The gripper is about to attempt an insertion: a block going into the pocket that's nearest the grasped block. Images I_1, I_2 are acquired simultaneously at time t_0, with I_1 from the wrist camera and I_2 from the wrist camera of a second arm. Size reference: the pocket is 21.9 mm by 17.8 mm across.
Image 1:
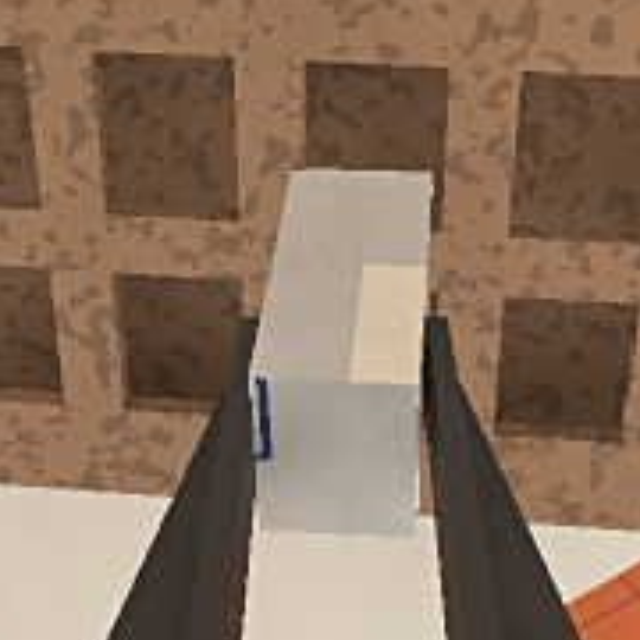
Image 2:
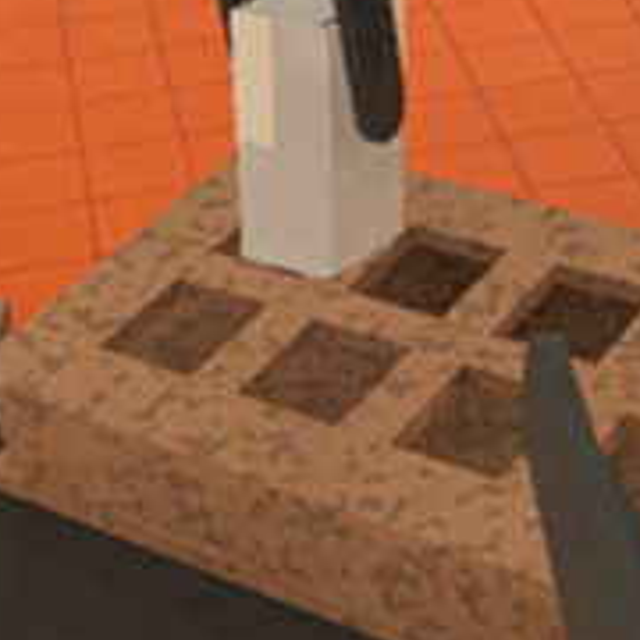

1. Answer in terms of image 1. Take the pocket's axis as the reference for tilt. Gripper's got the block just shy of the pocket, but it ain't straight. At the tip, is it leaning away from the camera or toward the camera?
Toward
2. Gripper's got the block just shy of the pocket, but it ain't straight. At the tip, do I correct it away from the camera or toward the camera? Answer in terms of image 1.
Away
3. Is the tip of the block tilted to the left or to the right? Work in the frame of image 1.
The tip is tilted to the left.
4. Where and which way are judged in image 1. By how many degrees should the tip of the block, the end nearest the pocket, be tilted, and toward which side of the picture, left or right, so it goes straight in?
3° to the right
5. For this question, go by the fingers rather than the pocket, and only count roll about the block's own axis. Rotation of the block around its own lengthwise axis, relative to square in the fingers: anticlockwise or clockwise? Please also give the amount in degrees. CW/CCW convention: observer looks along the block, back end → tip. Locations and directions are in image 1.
Anticlockwise, 1 deg
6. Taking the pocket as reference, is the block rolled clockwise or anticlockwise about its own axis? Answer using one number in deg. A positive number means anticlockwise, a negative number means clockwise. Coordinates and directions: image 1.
+1
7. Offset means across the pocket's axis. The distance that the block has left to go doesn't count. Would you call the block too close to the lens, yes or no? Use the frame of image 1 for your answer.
No
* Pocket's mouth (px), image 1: [374, 149]
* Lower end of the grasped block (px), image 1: [362, 244]
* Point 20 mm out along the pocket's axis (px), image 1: [357, 217]
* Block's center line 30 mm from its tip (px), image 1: [340, 418]
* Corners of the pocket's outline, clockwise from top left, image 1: [303, 60], [450, 67], [441, 233], [304, 225]
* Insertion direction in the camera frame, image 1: [0.10, -0.52, 0.85]
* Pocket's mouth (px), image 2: [325, 370]
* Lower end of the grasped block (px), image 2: [324, 243]
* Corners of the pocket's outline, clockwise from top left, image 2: [235, 393], [315, 318], [413, 348], [336, 427]
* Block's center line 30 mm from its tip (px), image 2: [319, 42]
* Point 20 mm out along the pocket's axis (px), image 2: [316, 257]
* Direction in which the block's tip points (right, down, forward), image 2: [0.03, 0.86, 0.50]
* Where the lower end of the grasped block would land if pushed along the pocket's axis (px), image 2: [333, 358]
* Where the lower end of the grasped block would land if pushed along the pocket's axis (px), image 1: [379, 173]
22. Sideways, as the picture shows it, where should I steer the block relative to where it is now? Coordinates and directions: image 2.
Further left
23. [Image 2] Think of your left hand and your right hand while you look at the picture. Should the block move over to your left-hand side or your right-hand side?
It should move over to the left-hand side.
